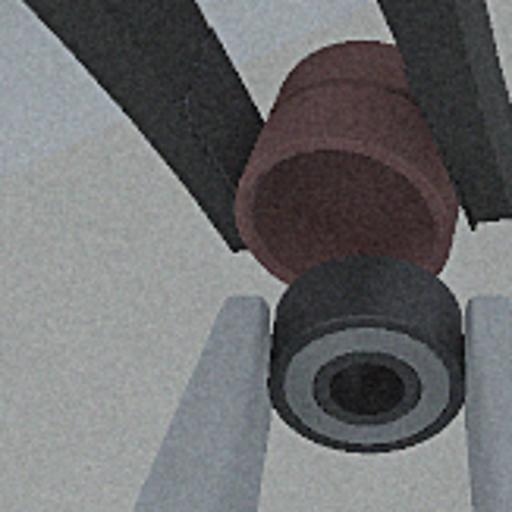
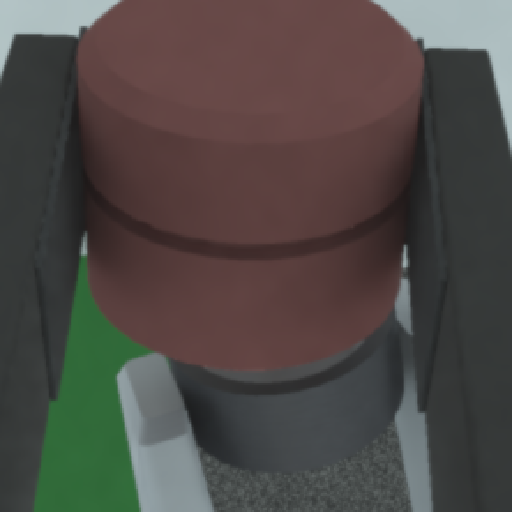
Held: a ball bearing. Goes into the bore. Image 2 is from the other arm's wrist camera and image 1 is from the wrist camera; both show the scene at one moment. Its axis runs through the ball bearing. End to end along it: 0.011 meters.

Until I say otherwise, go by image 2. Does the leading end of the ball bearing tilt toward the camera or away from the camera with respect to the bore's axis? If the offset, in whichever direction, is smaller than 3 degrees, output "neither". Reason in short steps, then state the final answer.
Leading end at (278, 315)
10 mm back along its center line: (291, 388)
If it were straight, that would be at (274, 390)
The difference has a component of 1.6 px away from the camera
At about 6.39 px/mm, that's 1.6 / 6.39 = 0.3 mm
Its rear end leans asin(0.3 / 10) = 2° that way, so its leading end points toward the camera
Answer: neither
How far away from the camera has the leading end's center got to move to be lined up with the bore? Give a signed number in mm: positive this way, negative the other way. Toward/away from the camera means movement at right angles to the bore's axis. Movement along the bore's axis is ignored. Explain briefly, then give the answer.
Image 2: leading end at (278, 315), bore at (244, 271)
Image 1: leading end at (368, 326), bore at (341, 228)
Let g be the gap along the axis, d the offset away from image 2's camera, and s the offset to the right in image 2
s ≈ 3.4 mm
In image 2 it looks 4.2 mm out along the axis: 0.8 g - 0.6 d + 0.01 s = 4.2
In image 1 it looks 10.6 mm out along the axis: 0.68 g + 0.62 d - 0.39 s = 10.6
Solving: g = 10.8 mm, d = 7.4 mm
Answer: -7.4
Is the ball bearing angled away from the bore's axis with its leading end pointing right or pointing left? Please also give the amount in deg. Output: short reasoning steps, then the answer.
Leading end at (278, 315)
10 mm back along its center line: (291, 388)
If it were straight, that would be at (274, 390)
The difference has a component of 16.8 px right
At about 9.64 px/mm, that's 16.8 / 9.64 = 1.7 mm
Its rear end leans asin(1.7 / 10) = 10° that way, so its leading end points left
Answer: Left, 10 degrees
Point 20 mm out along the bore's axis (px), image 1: (306, 339)
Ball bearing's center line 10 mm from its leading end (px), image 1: (367, 385)
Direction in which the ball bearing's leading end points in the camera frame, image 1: [0.00, -0.62, 0.78]
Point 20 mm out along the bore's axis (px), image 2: (239, 434)
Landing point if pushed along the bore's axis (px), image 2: (282, 226)
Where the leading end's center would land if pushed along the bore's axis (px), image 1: (384, 268)
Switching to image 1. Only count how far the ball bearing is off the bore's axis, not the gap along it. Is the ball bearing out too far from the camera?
Yes
